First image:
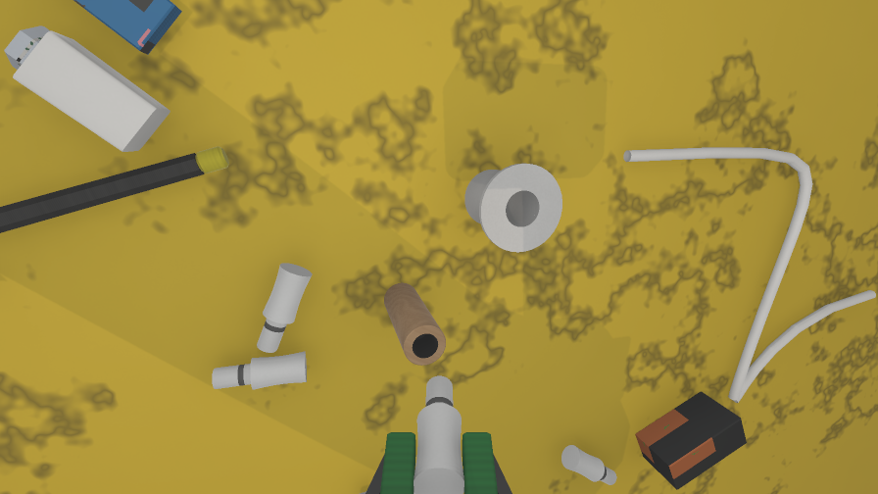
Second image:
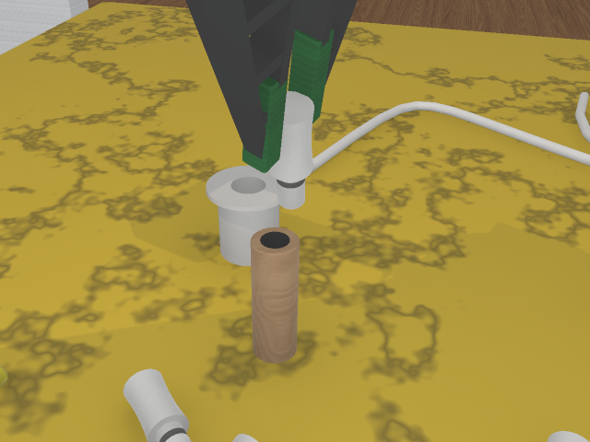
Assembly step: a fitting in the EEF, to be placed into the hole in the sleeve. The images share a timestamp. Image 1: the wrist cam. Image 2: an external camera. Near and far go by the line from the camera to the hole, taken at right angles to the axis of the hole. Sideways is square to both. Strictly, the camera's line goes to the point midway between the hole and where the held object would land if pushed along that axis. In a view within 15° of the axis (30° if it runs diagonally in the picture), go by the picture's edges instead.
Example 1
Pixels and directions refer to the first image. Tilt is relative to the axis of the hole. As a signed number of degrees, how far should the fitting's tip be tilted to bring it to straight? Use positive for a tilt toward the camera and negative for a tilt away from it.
-2°

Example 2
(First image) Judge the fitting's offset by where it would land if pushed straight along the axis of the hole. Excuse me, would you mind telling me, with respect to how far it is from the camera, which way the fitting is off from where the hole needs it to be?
Too far from the camera

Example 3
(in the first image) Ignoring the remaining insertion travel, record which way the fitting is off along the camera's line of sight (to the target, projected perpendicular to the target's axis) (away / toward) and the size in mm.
Away, 5.5 mm

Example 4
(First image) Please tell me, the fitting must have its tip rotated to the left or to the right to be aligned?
To the left.
